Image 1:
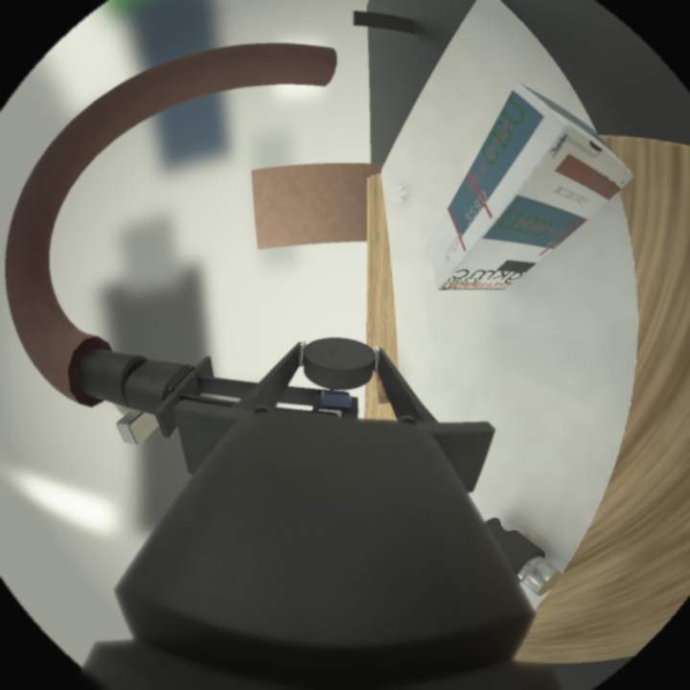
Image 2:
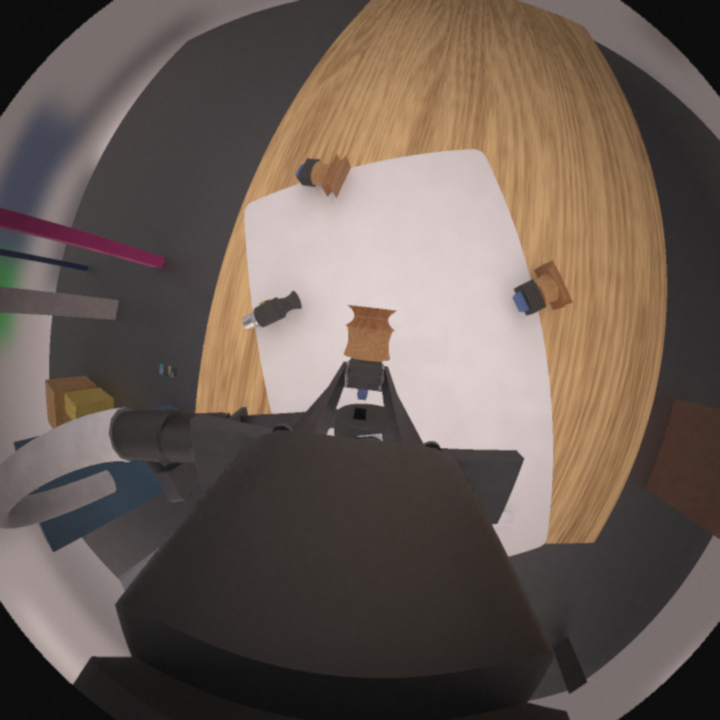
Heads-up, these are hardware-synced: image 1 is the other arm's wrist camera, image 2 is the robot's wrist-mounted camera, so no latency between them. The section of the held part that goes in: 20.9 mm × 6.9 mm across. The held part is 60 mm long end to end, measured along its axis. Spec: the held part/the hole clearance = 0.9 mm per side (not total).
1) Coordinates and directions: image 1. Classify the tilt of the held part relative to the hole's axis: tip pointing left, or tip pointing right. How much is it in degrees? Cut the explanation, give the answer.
0.0 deg
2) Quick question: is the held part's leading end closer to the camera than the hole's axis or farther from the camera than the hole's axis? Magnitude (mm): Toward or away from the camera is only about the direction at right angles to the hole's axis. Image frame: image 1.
0.0 mm
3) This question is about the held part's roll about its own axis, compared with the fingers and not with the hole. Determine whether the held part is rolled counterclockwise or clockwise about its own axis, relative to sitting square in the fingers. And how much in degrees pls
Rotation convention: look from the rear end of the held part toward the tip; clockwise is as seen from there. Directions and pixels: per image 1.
0.0 deg
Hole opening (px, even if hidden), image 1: (337, 377)
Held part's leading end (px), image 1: (336, 392)
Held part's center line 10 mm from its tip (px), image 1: (335, 404)
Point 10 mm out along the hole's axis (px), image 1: (336, 389)
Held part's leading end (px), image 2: (362, 396)
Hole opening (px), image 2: (360, 413)
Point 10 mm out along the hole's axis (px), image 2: (361, 400)
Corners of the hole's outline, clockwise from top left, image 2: (354, 407), (366, 408), (365, 420), (352, 419)
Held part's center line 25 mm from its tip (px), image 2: (366, 360)
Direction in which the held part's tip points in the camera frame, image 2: [-0.11, 0.98, 0.17]
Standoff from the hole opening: 13.0 mm
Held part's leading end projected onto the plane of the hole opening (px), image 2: (360, 413)
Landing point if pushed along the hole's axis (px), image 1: (337, 377)
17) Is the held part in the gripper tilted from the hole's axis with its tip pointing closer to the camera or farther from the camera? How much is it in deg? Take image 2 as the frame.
0.0 deg
